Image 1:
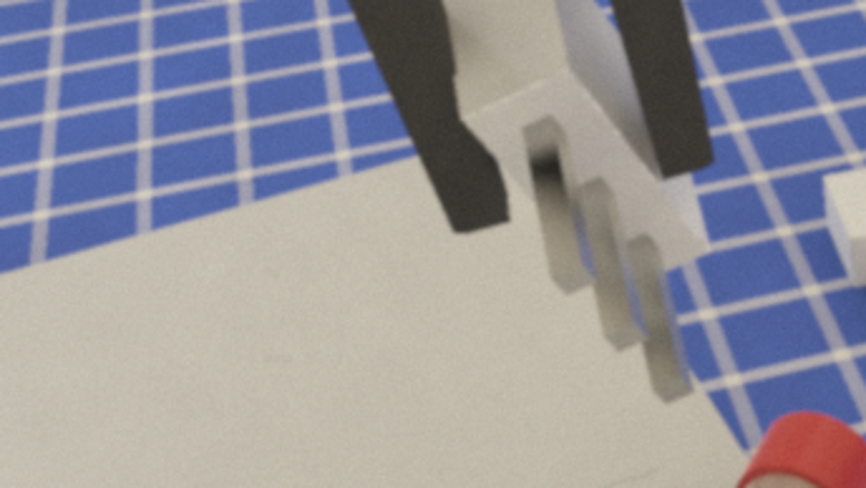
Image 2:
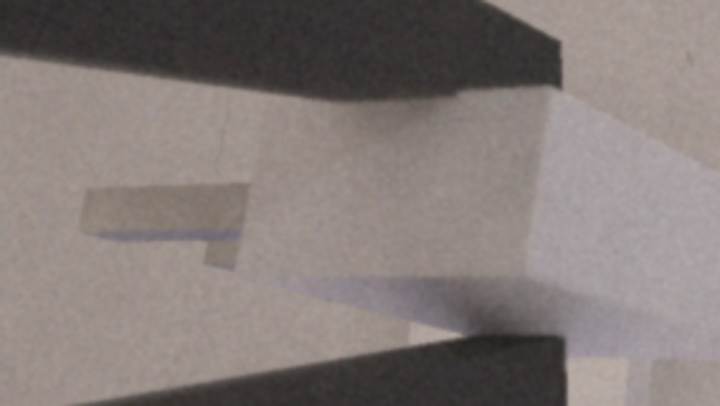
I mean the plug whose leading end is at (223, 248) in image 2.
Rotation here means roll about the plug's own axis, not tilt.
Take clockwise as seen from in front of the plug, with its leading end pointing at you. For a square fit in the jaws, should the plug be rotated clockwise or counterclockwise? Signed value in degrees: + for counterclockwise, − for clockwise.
-14.0

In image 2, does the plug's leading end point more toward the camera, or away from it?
Away

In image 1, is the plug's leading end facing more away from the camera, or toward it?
Toward
